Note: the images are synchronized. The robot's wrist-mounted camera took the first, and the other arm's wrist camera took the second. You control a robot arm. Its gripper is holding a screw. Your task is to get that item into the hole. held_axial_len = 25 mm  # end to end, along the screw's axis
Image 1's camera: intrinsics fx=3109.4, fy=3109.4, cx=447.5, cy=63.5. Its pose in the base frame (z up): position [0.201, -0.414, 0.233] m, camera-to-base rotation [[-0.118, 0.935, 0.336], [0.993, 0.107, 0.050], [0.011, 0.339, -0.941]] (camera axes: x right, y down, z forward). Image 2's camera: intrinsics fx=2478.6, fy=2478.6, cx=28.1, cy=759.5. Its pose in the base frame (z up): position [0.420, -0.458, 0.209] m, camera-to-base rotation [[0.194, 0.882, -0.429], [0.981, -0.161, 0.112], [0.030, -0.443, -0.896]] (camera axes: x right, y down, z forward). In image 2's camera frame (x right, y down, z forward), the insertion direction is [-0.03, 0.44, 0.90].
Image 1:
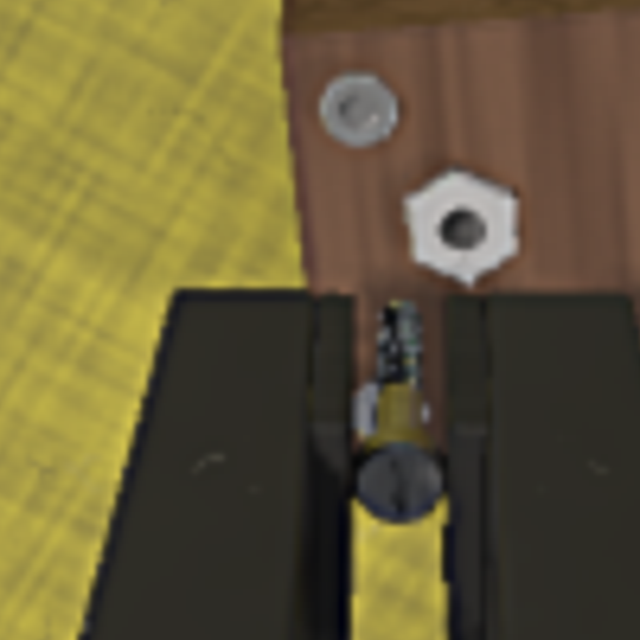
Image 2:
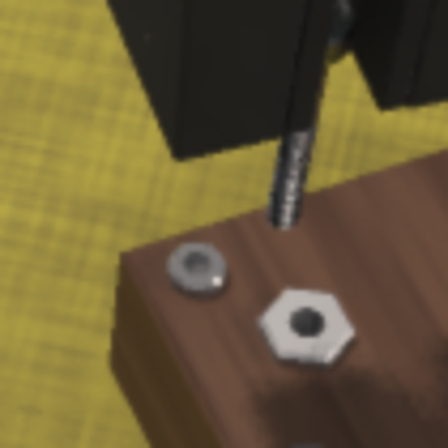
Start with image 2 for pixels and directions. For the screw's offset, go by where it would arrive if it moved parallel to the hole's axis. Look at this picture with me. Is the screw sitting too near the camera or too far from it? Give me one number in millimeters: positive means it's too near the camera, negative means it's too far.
+1.9 mm

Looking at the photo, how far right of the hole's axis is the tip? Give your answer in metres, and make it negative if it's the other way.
-0.0041

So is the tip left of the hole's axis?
Yes

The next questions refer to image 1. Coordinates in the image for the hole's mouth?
(462, 229)

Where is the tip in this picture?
(400, 318)

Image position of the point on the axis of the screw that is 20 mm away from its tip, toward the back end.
(399, 451)

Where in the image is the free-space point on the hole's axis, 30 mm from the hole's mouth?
(469, 410)

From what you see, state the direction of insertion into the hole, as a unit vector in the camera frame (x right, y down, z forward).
[-0.01, -0.34, 0.94]

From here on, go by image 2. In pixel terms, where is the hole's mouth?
(307, 322)

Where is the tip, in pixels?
(282, 217)

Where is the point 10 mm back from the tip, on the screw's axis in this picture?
(297, 140)

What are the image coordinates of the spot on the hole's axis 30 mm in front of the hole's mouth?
(354, 104)

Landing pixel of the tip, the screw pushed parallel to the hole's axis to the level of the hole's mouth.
(260, 330)

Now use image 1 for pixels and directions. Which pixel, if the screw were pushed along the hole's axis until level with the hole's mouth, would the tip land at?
(401, 225)
